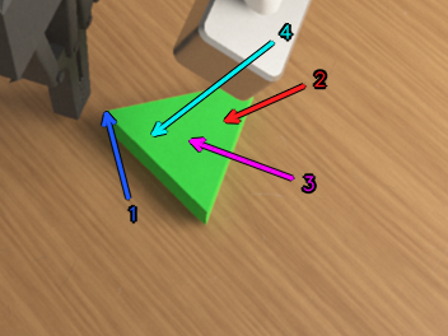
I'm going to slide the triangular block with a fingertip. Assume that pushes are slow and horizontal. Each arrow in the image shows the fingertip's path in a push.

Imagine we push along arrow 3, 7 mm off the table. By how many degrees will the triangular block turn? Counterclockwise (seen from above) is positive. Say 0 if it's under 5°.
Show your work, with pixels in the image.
The push goes from (291, 178) to (192, 141).
In the image, it goes mostly left.
The center of mass is at (188, 140).
The push's line passes through the center of mass.
Pushing left, through the center of mass, slides it with almost no turn.
Answer: 0
